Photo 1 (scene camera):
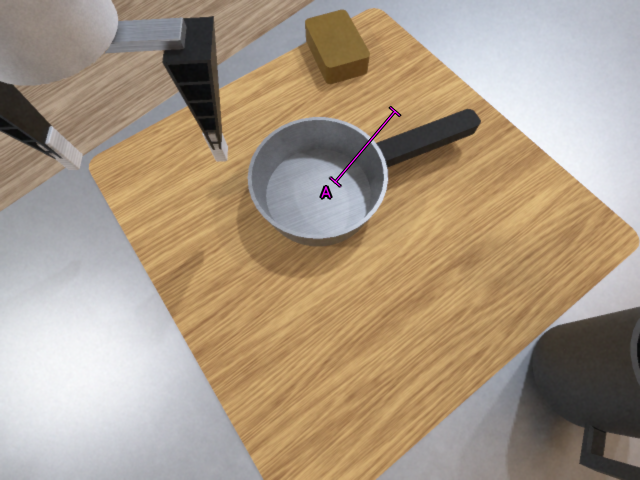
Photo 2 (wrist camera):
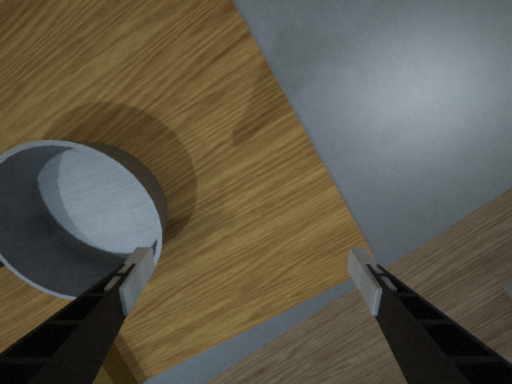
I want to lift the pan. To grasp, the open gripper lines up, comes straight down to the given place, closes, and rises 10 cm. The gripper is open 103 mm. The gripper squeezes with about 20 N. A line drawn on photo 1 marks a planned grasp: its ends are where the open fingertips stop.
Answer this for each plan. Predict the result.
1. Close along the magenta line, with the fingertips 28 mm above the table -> It swings in the fingers, since they grip too far from its center of mass.
